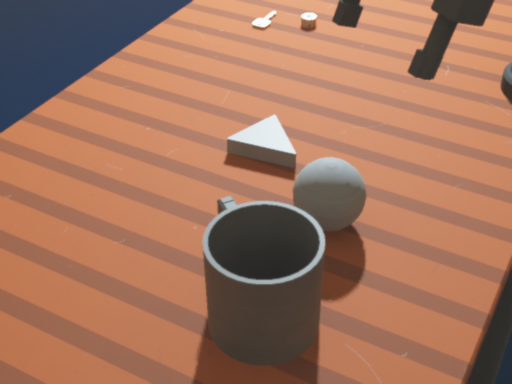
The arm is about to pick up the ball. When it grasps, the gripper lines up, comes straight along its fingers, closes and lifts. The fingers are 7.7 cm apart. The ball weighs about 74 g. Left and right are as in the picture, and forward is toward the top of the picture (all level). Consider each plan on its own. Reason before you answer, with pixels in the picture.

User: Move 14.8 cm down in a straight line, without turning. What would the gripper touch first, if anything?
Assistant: Path of the gripper's tip: (379, 48) to (361, 212)
Height above the table: 17.9 cm to 3.1 cm
After 12.0 cm, a finger hits the ball at (336, 159).
Answer: The ball

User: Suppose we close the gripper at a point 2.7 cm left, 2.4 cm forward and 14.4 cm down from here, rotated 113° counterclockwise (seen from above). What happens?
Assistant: Open fingertips: (301, 213) and (350, 167)
Their height above the table: 3.5 cm
Way in: clear.
The fingers overlap it by 2.6 cm from their tips.
Width at the pads: 6.0 cm
Once gripped, the pads press on it about 10° from head-on.
Weight: about 74 g
Center of mass: (329, 194)
The pads can hold that.
Answer: It's held firmly, and lifts cleanly.
